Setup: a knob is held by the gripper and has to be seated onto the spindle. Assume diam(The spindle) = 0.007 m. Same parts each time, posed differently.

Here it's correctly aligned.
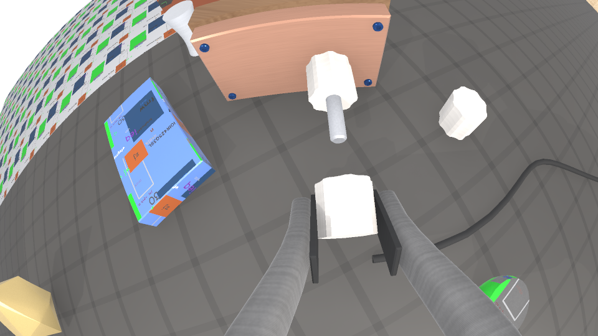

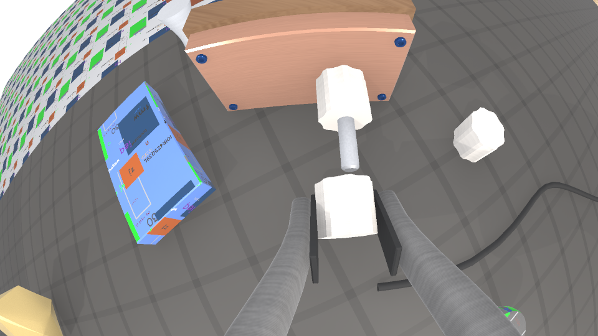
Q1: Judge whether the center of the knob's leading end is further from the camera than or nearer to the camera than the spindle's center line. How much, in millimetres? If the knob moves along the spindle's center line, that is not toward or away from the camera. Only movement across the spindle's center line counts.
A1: 3 mm further
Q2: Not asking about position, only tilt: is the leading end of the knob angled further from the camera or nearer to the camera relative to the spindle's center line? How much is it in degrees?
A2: 2.8 deg further
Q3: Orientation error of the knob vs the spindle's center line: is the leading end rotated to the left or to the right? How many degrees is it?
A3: 1.8 deg left
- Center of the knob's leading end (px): [343, 182]
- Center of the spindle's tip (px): [350, 170]
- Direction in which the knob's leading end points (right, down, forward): [-0.04, -0.94, 0.34]

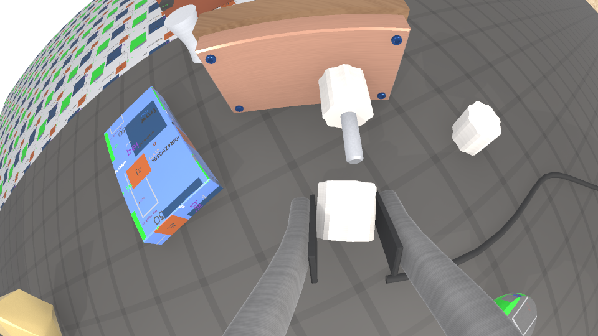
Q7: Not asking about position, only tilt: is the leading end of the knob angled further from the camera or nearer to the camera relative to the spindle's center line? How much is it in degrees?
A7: 7.1 deg nearer
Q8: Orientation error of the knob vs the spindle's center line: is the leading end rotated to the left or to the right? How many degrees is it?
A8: 8.7 deg right
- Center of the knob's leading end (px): [347, 184]
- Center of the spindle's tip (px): [355, 161]
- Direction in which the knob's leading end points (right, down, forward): [0.08, -0.98, 0.19]
